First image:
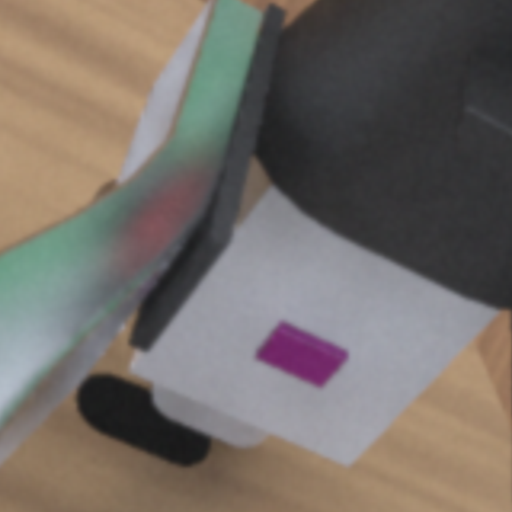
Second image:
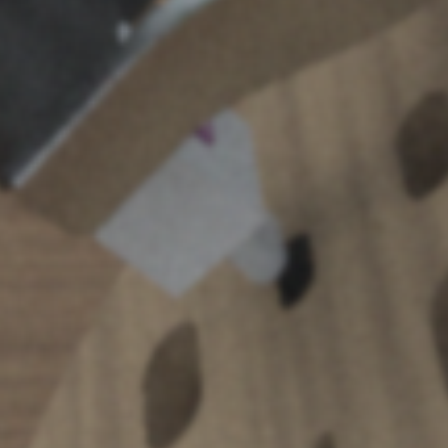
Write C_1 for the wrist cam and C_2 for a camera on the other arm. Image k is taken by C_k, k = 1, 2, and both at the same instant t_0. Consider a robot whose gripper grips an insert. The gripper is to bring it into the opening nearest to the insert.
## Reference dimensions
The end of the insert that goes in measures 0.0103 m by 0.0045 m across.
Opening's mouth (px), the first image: (145, 419)
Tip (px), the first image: (208, 410)
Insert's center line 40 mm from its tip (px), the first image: (480, 87)
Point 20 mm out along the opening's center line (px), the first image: (272, 262)
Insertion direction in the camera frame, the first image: [-0.58, 0.69, 0.43]
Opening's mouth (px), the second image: (294, 270)
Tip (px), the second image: (268, 251)
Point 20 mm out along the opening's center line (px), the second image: (154, 173)
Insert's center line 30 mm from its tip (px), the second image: (67, 98)
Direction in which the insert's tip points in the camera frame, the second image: [0.75, 0.51, 0.43]
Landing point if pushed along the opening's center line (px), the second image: (278, 258)
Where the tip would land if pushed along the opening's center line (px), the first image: (199, 421)

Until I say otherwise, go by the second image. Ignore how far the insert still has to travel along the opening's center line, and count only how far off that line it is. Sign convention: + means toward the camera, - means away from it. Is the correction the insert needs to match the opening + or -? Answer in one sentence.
The correction is +.

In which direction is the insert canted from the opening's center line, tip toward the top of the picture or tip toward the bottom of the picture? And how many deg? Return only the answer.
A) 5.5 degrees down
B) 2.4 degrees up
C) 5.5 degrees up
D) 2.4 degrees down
D

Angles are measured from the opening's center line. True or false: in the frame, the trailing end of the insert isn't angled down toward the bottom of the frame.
True

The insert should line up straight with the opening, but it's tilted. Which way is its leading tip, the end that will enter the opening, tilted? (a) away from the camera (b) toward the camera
a
